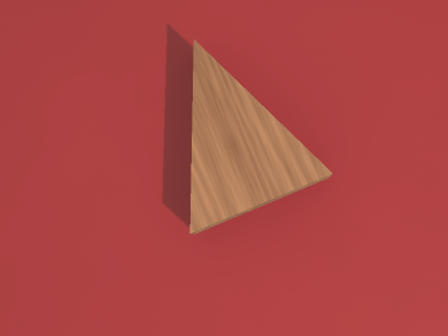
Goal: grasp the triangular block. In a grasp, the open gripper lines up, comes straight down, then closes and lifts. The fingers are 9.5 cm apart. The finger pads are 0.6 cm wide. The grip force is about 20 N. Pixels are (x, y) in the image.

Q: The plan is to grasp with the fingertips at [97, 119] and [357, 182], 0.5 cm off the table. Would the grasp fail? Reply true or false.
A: false
